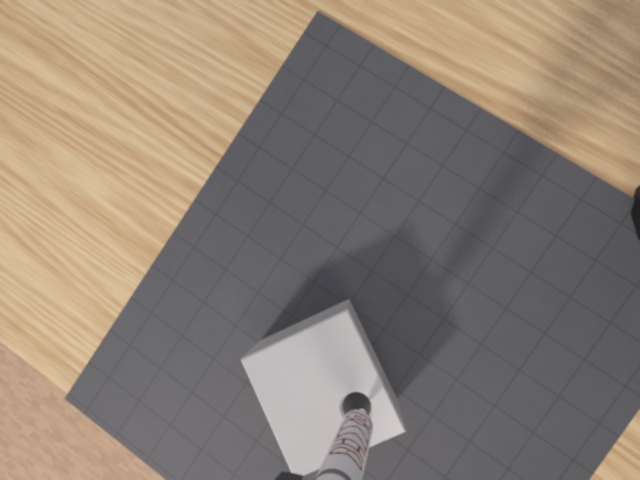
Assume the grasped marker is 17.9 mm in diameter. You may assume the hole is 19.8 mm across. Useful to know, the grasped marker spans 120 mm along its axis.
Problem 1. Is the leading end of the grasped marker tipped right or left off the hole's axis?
Right

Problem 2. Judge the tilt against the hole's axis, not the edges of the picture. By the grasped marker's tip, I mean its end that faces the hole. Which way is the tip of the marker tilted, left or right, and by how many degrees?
Right, 8 degrees

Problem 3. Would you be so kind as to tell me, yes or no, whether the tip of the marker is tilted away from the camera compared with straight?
Yes

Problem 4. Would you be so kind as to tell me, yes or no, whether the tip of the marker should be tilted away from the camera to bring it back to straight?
No

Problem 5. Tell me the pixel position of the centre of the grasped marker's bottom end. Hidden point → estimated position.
(363, 409)

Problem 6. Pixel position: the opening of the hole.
(356, 407)

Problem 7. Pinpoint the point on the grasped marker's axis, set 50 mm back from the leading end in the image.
(352, 442)

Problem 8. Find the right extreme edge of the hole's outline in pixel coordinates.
(371, 407)

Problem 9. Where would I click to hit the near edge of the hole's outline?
(356, 392)

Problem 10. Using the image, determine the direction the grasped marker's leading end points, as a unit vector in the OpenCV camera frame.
[0.23, 0.14, 0.96]

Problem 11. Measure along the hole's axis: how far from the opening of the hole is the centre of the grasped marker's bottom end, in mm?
3.6 mm

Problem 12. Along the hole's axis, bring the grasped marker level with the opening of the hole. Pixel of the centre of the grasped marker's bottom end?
(363, 407)

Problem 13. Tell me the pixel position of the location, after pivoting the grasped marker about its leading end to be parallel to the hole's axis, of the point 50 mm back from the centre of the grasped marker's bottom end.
(365, 453)

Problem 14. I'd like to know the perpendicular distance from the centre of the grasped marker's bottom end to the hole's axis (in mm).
4.1 mm
